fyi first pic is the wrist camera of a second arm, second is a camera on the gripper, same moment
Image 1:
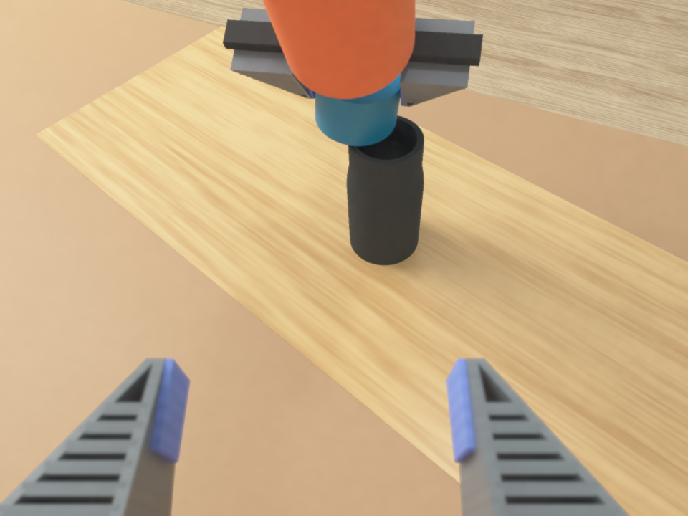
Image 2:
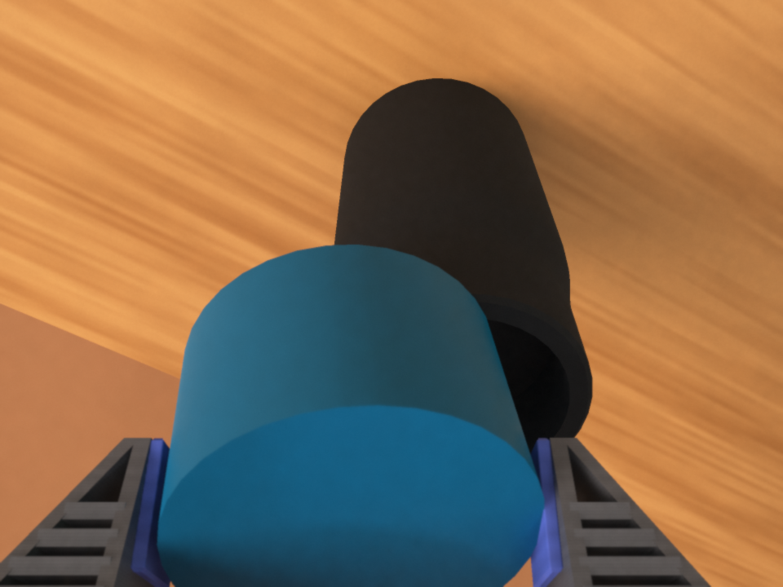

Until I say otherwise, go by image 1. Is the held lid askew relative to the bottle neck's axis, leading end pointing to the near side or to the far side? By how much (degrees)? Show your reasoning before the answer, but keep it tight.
If it were straight, the held lid would be seen about 51° from end-on
It's seen about 47° from end-on
Its rear end leans 51 - 47 = 4° to the near side, so its leading end points to the far side
Answer: 4 degrees to the far side
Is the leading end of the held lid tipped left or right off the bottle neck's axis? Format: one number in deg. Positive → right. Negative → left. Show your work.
Leading end at x=355, y=116
10 mm back along its center line: x=356, y=103
If it were straight, that would be at x=355, y=102
The difference has a component of 1.7 px right
At about 1.79 px/mm, that's 1.7 / 1.79 = 0.9 mm
Its rear end leans asin(0.9 / 10) = 5° that way, so its leading end points left
Answer: -5
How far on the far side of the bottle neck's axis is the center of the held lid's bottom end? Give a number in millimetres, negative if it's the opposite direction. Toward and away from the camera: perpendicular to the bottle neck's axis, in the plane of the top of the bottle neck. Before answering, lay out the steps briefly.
Image 1: leading end at x=355, y=116, bottle neck at x=386, y=137
Image 2: leading end at x=341, y=371, bottle neck at x=461, y=404
Let g be the gap along the axis, d the offset away from image 1's camera, and s the offset to the right in image 1
s ≈ -17.1 mm
In image 1 it looks 11.9 mm out along the axis: 0.75 g + 0.66 d + 0.02 s = 11.9
In image 2 it looks -6.8 mm out along the axis: 0.68 g - 0.74 d - 0.02 s = -6.8
Solving: g = 4.3 mm, d = 13.6 mm
Answer: 13.6
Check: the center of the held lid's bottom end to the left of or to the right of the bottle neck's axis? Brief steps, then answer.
Leading end at x=355, y=116, bottle neck at x=386, y=137
Gap along the axis ≈ 4.4 mm
Pushed straight on, it lands at x=355, y=122
Its miss has a component of 30.0 px left
Scale that way ≈ 1.75 px/mm
Offset = 30.0 / 1.75 = 17.1 mm
Answer: Left
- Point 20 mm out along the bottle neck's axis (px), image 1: x=386, y=109
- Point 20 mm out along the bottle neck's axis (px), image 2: x=471, y=499
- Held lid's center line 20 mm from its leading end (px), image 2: x=350, y=474
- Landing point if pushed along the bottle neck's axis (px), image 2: x=343, y=353
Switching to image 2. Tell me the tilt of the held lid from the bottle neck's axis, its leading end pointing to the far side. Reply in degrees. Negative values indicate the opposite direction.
-3
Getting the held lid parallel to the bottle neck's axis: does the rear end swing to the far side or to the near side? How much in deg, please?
3 degrees to the near side
